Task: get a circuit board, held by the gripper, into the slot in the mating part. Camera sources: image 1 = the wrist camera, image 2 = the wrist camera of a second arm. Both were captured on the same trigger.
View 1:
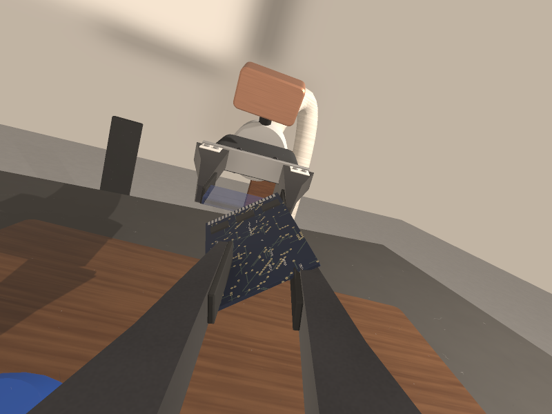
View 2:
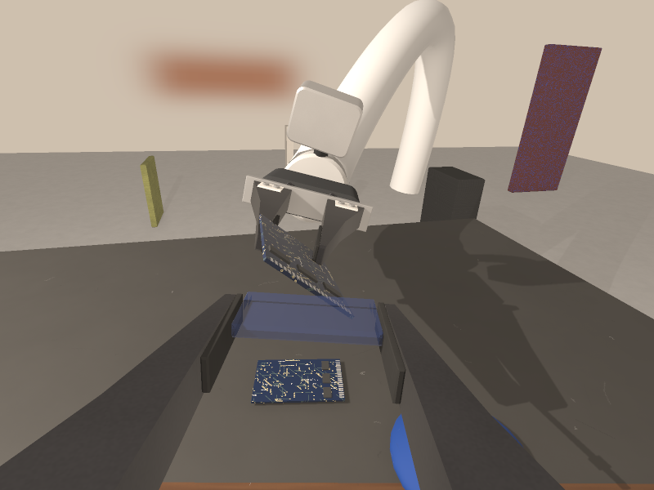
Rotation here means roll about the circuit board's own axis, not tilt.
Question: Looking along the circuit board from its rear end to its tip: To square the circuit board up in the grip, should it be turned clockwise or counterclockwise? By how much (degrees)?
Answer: clockwise, 25°
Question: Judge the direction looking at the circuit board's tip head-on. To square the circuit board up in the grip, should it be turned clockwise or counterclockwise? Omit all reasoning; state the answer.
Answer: counterclockwise
